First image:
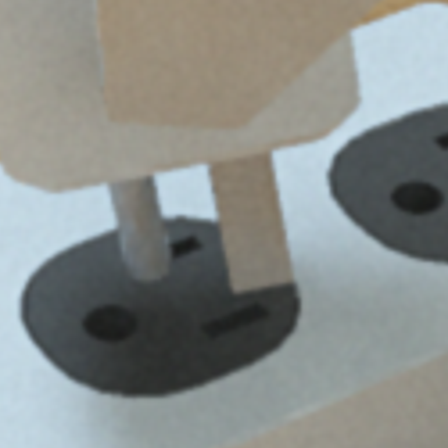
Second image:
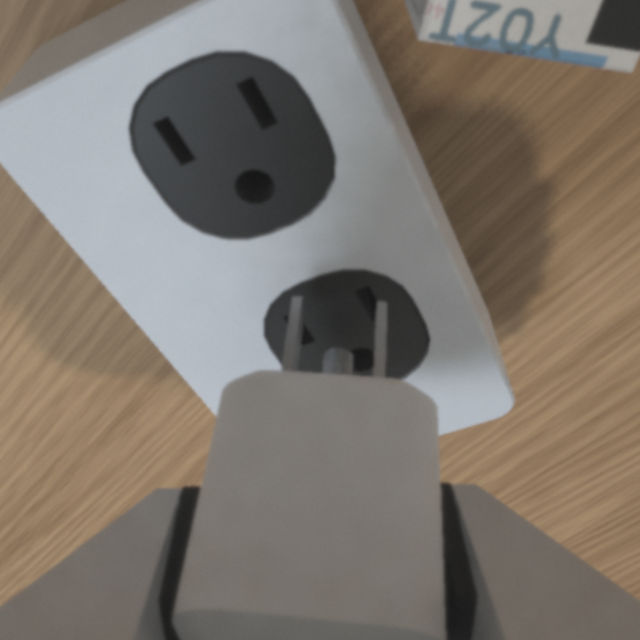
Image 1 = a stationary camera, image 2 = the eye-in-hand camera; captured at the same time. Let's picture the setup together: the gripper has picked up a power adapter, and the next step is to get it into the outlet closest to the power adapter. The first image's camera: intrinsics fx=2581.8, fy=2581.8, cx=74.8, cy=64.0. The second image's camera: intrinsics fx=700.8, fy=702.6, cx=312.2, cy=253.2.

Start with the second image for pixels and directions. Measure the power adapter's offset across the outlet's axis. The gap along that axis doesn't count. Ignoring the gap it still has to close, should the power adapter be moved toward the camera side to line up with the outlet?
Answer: No

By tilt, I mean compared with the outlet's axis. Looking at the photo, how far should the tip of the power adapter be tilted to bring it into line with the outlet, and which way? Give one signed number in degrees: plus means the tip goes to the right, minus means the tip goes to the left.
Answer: -6°

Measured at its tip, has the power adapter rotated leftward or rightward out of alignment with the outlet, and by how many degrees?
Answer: Rightward, 6°

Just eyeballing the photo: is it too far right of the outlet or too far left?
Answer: It's too far left.

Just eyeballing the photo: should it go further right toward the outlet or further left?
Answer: It should go further right.

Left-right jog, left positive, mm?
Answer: -1 mm

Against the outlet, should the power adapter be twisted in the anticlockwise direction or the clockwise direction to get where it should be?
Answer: anticlockwise

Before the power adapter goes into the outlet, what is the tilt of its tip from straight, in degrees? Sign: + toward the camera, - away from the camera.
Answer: +8°
